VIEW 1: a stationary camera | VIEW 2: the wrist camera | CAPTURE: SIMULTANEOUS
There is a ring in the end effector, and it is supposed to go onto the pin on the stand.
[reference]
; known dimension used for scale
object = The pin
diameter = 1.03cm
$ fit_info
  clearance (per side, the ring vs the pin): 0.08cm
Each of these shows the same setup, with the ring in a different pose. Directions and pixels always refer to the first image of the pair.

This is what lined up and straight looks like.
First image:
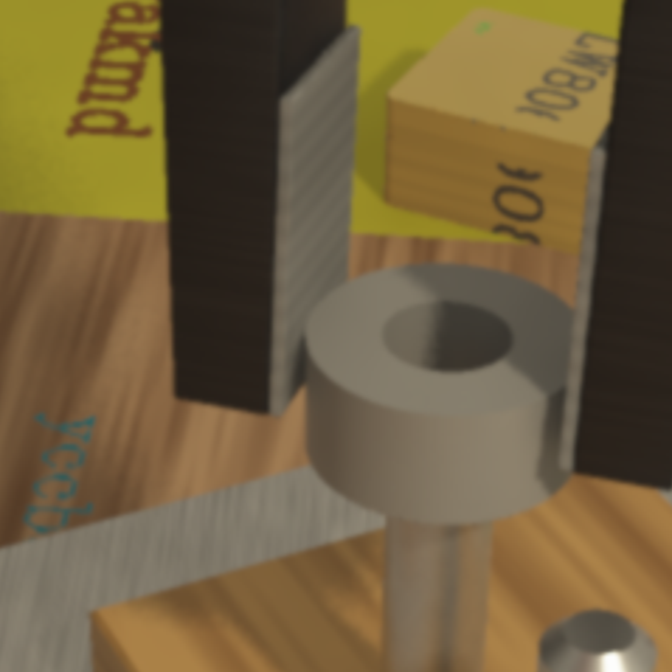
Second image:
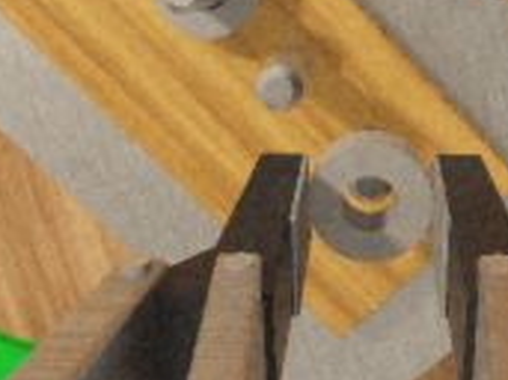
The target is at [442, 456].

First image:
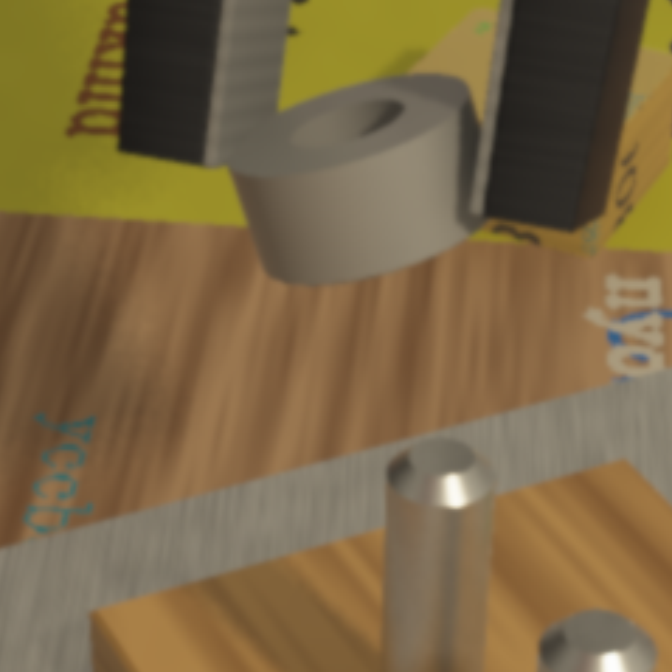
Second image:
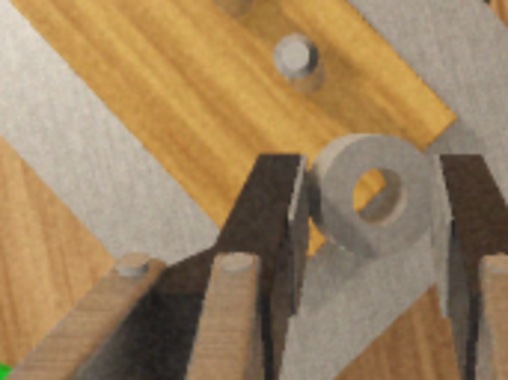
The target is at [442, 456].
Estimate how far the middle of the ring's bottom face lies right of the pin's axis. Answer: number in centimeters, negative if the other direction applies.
-0.66
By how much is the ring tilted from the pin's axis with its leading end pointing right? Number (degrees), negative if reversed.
18
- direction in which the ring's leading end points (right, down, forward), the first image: [0.26, 0.85, 0.45]

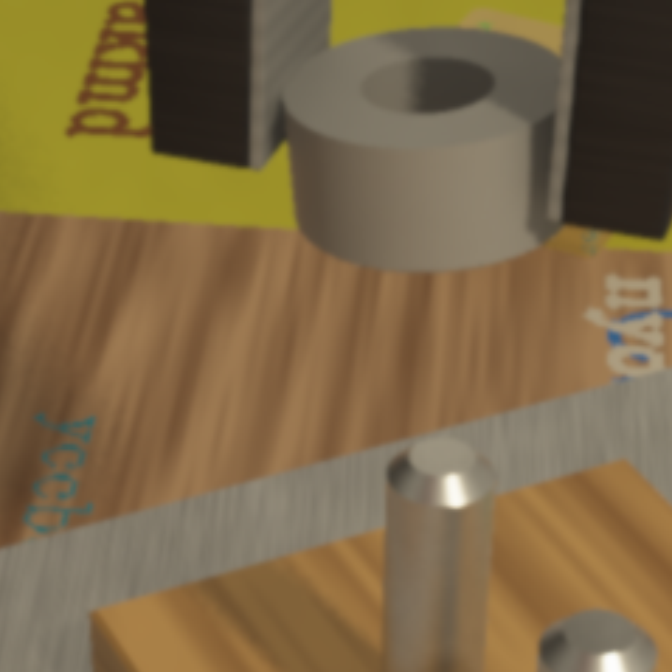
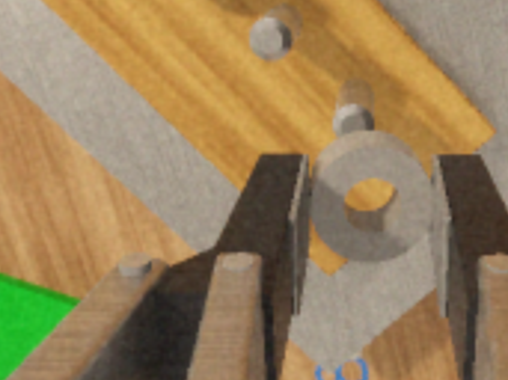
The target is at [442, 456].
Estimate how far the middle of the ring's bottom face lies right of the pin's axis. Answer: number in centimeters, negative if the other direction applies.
-0.16
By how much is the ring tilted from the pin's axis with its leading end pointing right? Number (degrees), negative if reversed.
5
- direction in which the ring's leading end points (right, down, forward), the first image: [0.04, 0.82, 0.57]

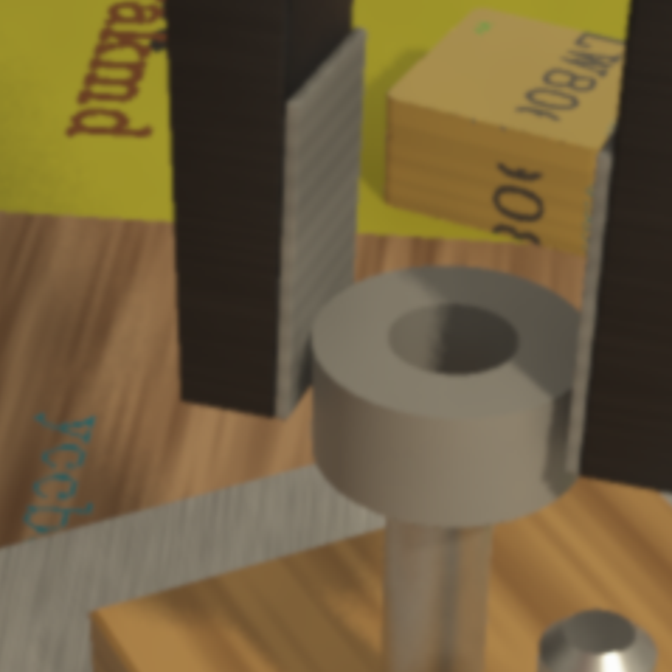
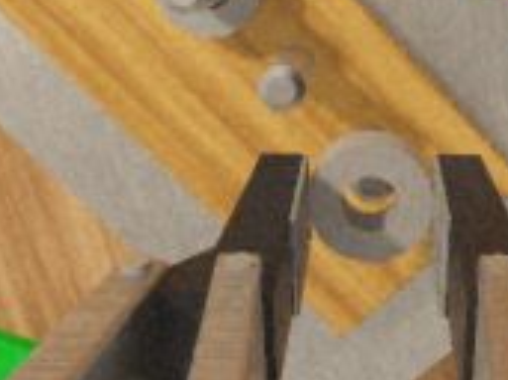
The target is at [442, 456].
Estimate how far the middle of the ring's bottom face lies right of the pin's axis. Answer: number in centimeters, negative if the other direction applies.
0.06
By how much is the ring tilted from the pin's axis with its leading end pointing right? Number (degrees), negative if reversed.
0
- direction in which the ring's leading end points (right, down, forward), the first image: [-0.06, 0.79, 0.61]
